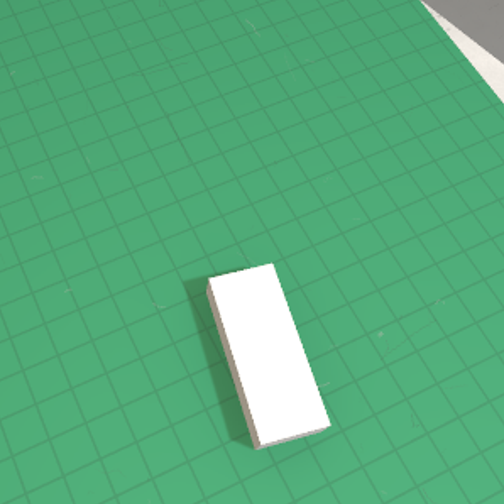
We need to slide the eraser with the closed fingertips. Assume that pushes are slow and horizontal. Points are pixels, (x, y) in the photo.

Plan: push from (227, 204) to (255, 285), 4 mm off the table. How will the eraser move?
It slides along with almost no turn.
